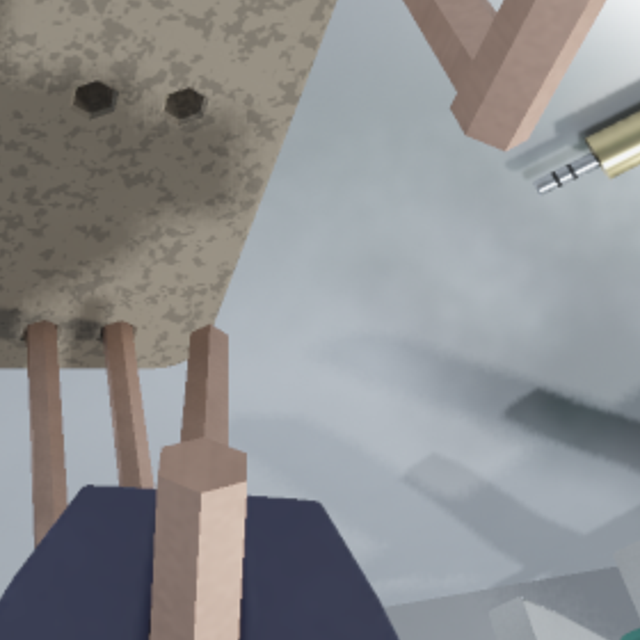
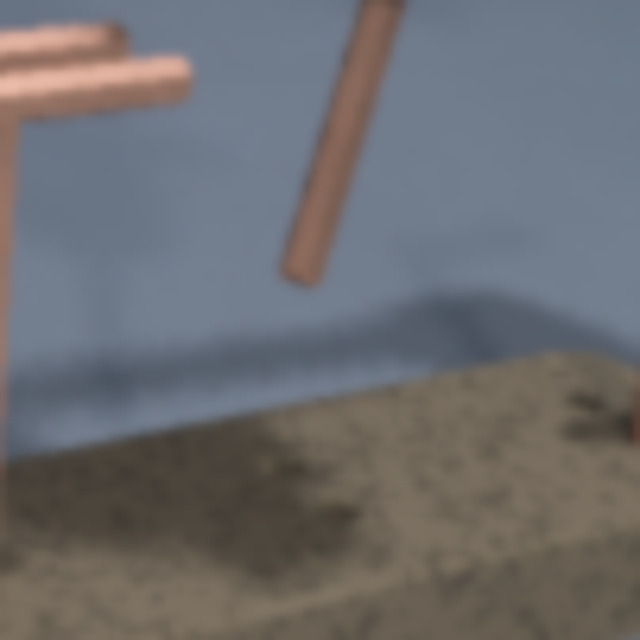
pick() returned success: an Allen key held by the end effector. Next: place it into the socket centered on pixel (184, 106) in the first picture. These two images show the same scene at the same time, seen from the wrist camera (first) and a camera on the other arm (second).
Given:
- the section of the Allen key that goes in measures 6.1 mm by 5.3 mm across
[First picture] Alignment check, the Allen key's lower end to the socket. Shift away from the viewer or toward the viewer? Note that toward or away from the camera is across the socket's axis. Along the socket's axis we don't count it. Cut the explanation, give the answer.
toward
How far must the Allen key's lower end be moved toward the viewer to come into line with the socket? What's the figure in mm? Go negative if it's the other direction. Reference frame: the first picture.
+11.0
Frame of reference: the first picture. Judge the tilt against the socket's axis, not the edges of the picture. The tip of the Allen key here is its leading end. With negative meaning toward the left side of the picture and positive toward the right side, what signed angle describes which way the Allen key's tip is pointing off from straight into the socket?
+6°
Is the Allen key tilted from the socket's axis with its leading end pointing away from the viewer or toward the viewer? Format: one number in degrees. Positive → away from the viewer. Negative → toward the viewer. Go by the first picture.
+32
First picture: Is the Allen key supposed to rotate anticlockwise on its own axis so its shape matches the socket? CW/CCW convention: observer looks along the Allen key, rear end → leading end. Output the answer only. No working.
no
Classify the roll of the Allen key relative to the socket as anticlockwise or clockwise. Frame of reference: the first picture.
anticlockwise
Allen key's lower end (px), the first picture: (209, 343)
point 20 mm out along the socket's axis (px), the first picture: (206, 197)
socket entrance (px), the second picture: (338, 509)
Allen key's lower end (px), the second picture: (297, 281)
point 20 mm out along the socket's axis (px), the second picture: (354, 378)
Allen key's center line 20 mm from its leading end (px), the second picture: (341, 137)
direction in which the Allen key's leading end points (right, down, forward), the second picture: [-0.30, 0.95, -0.09]
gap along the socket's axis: 36.2 mm
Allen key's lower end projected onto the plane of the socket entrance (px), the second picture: (270, 525)
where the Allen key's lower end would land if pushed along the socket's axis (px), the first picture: (170, 159)
